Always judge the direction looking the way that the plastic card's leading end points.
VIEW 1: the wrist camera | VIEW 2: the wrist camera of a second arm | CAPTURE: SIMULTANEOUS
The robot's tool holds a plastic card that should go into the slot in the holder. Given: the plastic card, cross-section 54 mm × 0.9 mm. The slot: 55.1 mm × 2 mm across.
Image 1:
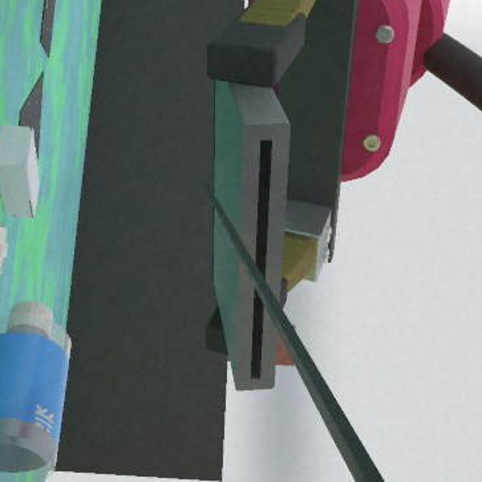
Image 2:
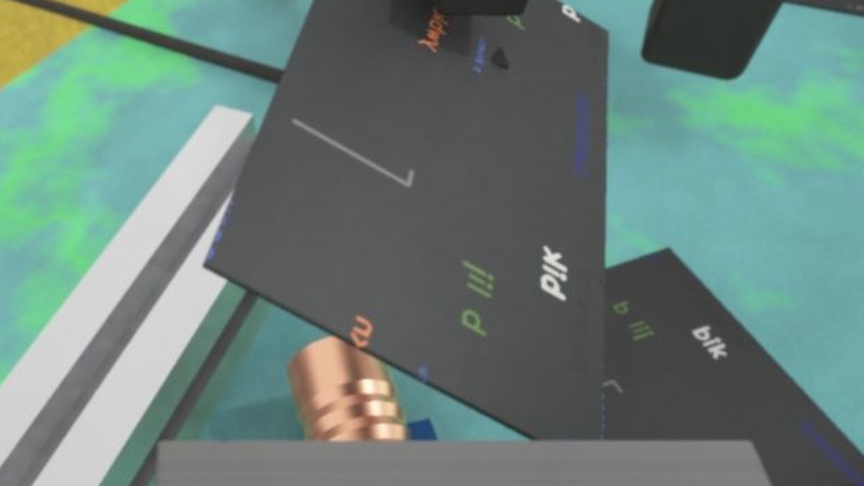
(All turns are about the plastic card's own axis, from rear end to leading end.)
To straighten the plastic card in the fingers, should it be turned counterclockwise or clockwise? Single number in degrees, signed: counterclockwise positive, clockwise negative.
-26.6
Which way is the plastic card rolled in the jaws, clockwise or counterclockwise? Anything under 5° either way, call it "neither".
Counterclockwise
